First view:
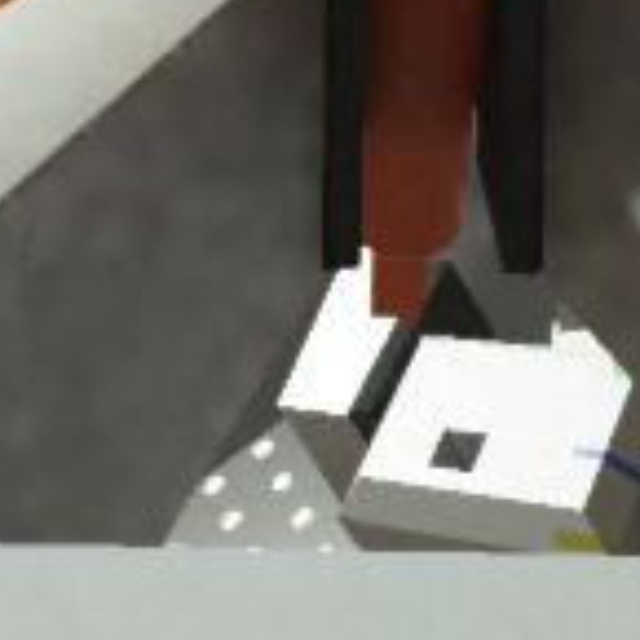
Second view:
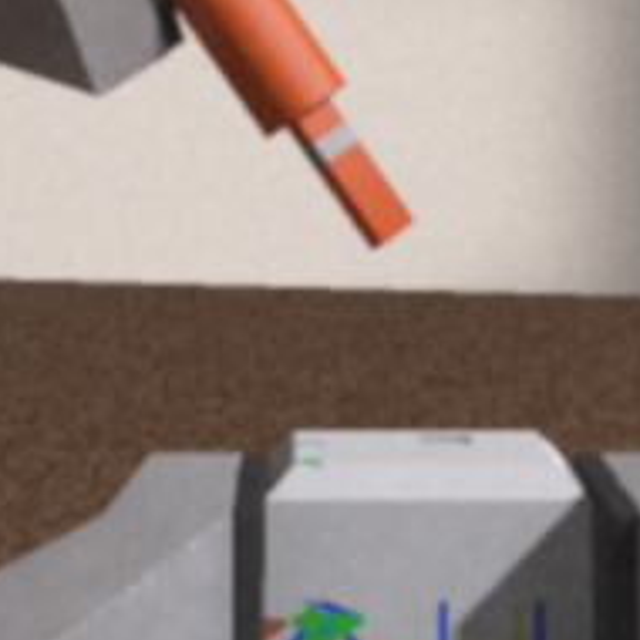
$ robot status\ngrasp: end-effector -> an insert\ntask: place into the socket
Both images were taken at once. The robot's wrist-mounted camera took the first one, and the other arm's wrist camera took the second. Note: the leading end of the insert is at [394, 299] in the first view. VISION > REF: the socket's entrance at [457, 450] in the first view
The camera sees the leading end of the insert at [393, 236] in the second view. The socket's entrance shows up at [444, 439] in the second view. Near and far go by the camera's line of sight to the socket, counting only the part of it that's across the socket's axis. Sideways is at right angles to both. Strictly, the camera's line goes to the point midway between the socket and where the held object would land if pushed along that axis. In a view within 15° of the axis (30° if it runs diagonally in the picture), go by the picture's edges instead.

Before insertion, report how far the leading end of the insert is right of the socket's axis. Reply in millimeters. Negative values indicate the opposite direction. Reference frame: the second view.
-5
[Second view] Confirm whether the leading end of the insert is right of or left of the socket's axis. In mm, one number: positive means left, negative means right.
5
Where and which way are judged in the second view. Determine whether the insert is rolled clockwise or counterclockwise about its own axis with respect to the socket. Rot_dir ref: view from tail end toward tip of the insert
Counterclockwise
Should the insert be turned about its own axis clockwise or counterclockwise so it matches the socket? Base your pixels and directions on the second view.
Clockwise
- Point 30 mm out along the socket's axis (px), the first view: [277, 182]
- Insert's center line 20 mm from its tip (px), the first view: [407, 156]
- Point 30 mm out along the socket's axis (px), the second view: [443, 104]
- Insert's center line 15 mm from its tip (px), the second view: [298, 99]
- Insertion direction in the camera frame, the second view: [0.00, 1.00, -0.04]
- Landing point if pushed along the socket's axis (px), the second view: [394, 438]
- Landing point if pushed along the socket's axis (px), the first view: [501, 460]
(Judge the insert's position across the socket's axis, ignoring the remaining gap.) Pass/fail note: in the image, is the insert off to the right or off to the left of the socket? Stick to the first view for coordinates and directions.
Off to the right
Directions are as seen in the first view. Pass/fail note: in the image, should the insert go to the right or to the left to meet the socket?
To the left
